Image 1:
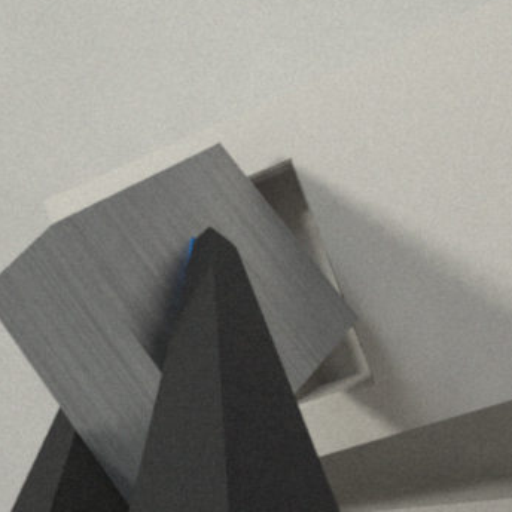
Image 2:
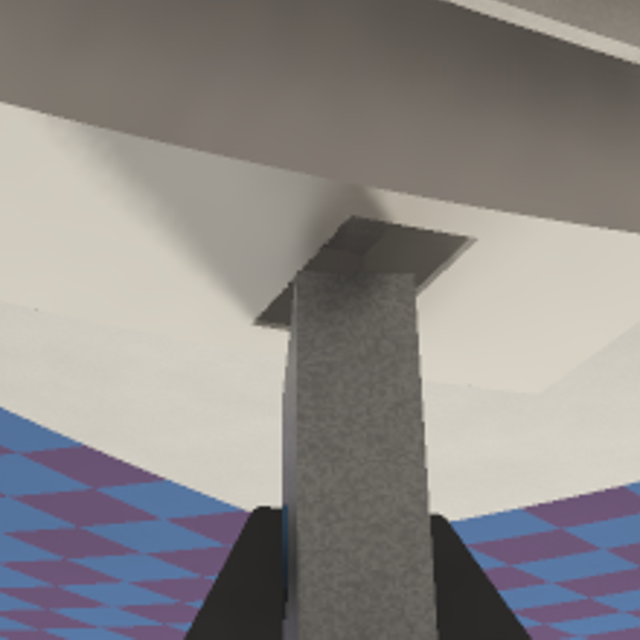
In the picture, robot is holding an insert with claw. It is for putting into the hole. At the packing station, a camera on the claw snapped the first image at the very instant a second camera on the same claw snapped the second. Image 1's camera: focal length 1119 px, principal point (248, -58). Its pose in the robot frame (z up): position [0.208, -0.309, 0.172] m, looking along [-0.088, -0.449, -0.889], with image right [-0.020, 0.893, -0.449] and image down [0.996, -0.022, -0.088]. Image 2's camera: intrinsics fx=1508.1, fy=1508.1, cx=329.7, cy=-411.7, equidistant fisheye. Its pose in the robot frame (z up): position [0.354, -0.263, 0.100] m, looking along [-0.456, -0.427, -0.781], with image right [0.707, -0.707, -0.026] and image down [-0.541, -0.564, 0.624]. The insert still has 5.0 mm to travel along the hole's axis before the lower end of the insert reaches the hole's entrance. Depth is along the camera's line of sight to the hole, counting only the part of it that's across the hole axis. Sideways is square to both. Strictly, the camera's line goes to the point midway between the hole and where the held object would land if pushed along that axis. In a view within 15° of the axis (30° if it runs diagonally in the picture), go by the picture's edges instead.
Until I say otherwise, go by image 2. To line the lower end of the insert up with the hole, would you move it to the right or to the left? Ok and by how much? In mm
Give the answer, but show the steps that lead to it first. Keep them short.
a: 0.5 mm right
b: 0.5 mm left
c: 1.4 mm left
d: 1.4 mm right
Leading end at (344, 341), hole at (357, 285)
Gap along the axis ≈ 5.0 mm
Pushed straight in, it lands at (345, 303)
Its miss has a component of 12.6 px to the left
Scale that way ≈ 8.81 px/mm
Offset = 12.6 / 8.81 = 1.4 mm
=> d
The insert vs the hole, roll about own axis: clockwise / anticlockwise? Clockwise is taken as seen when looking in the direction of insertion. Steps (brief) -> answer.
Across its leading end, its midline runs from (288, 340) to (399, 342)
Matched to the hole, that would run from (292, 332) to (395, 349)
So it's rolled about 17° anticlockwise
=> anticlockwise
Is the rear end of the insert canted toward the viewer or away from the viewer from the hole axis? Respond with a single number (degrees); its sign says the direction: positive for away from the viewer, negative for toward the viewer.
-8
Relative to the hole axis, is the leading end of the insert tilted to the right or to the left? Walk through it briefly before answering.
Leading end at (344, 341)
30 mm back along its center line: (350, 579)
If it were straight, that would be at (337, 589)
The difference has a component of 12.6 px to the right
At about 9.74 px/mm, that's 12.6 / 9.74 = 1.3 mm
Its rear end leans asin(1.3 / 30) = 2° that way, so its leading end points to the left
=> left
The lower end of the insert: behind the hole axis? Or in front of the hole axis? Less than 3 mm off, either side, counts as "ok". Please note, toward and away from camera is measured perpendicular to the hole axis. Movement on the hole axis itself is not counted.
behind
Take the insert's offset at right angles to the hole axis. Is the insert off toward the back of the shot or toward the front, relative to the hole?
Toward the back
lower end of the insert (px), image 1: (256, 255)
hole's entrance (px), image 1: (288, 284)
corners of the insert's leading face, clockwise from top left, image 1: (161, 196), (219, 142), (359, 318), (294, 370)
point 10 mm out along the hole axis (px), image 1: (256, 298)
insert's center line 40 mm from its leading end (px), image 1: (111, 367)
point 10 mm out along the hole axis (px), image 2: (356, 365)
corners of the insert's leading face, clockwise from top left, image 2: (296, 270), (414, 273), (385, 402), (282, 400)
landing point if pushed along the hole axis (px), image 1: (272, 249)
